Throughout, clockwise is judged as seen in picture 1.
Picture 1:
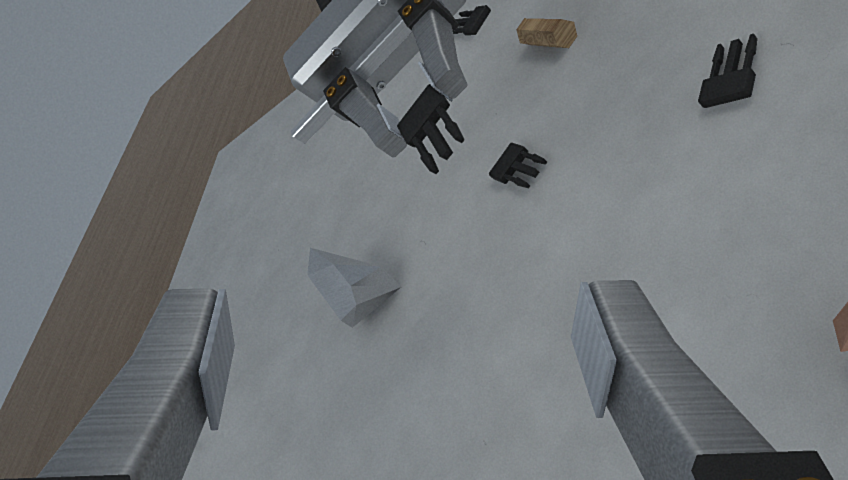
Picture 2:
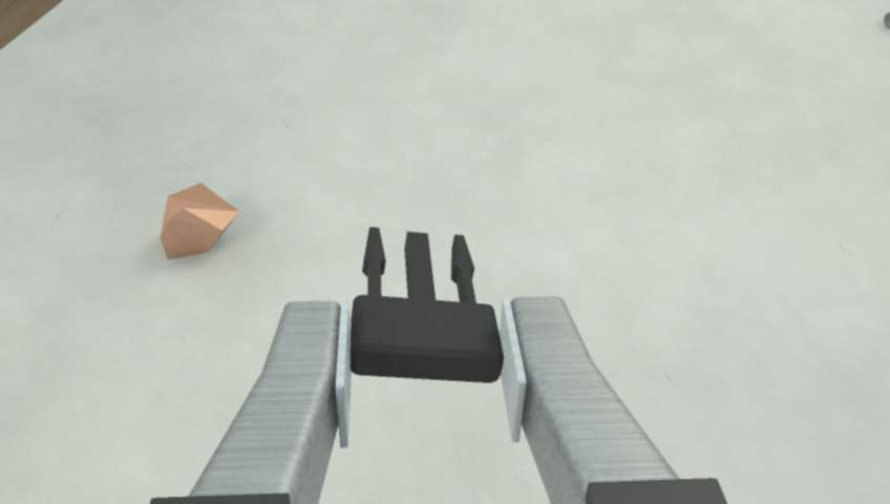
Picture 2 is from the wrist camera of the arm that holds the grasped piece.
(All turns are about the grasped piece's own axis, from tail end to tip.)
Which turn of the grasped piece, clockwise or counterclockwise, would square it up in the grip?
Clockwise
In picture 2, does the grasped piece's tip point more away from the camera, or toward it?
Away
